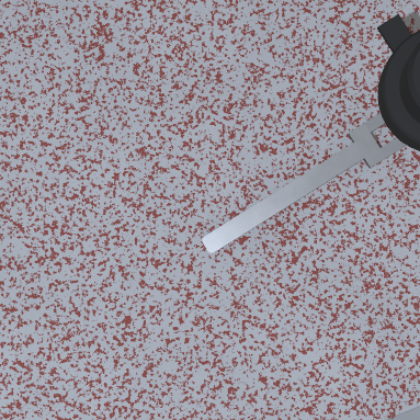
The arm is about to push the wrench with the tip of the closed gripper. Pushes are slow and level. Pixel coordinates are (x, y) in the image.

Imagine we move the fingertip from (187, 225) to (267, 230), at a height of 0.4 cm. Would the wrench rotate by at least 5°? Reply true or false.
true
